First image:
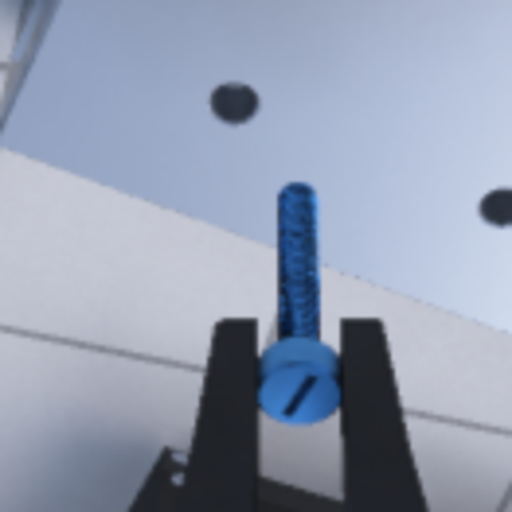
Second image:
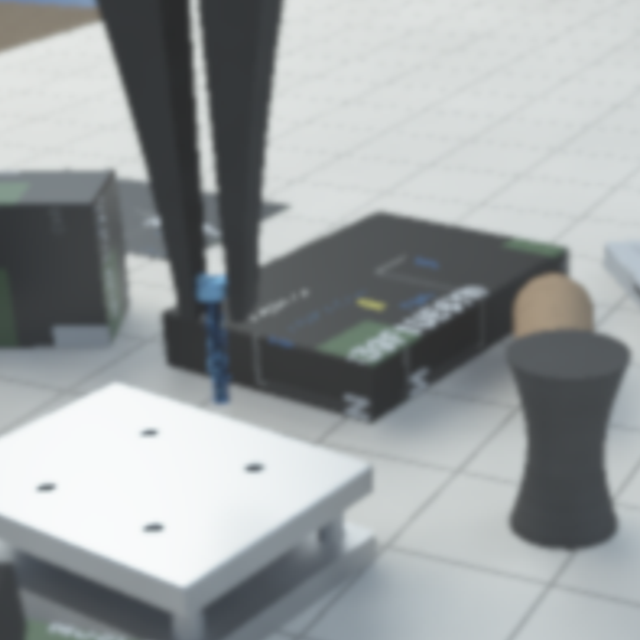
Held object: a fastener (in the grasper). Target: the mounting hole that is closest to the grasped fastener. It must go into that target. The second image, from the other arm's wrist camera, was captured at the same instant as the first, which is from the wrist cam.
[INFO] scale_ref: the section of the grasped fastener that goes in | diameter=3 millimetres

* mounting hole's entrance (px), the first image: [233, 103]
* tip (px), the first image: [297, 196]
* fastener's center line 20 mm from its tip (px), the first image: [299, 381]
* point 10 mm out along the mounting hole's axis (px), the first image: [230, 178]
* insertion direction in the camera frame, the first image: [0.00, -0.61, 0.80]
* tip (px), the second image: [221, 402]
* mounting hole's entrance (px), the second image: [254, 467]
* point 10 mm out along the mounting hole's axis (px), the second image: [250, 413]
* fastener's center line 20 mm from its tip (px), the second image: [212, 287]
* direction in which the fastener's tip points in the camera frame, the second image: [0.02, 0.89, 0.46]
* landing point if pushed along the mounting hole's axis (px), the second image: [227, 464]
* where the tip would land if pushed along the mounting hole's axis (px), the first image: [296, 110]
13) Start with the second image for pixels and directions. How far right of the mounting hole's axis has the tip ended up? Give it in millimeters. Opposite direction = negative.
-4.5
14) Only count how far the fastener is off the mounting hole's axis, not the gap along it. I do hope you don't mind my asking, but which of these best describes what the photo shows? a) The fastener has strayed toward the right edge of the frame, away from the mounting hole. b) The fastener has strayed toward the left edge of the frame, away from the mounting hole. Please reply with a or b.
b
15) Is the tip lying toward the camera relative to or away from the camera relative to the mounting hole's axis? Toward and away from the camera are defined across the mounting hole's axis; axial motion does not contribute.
away
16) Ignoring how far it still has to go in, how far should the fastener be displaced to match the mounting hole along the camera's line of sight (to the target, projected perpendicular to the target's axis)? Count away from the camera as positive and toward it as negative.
-2.1 mm
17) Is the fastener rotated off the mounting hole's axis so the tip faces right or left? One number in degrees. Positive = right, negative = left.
0
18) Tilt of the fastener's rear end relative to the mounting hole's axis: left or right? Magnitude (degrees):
0 degrees
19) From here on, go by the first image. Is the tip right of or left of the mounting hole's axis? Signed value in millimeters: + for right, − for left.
4.9
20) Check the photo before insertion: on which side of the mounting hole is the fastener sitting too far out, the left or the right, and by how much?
The right, 4.9 mm
